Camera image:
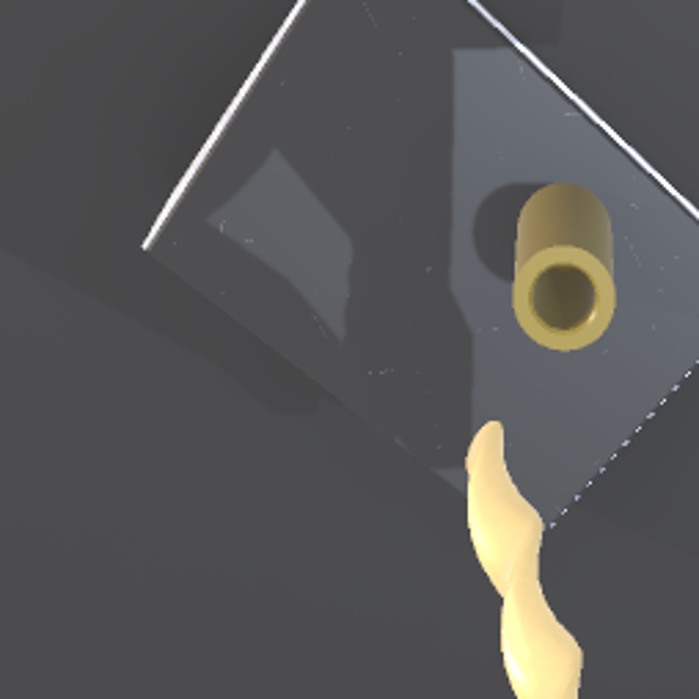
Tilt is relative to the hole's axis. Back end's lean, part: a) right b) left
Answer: a
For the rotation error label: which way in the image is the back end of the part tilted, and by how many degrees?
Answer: Right, 13°
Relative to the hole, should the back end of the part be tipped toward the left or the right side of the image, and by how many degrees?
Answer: Toward the left side, 13 degrees
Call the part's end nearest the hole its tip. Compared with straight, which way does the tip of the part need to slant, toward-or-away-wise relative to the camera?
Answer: Away from the camera
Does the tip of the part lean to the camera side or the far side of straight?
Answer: It leans to the camera side, by 13°.
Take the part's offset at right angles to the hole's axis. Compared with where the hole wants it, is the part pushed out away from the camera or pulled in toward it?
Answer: Pushed out
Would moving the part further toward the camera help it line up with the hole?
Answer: Yes
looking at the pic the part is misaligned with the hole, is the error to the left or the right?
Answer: to the left
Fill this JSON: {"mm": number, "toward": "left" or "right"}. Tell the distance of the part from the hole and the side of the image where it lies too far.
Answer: {"mm": 9, "toward": "left"}
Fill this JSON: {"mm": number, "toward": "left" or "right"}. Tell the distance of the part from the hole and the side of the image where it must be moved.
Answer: {"mm": 9, "toward": "right"}
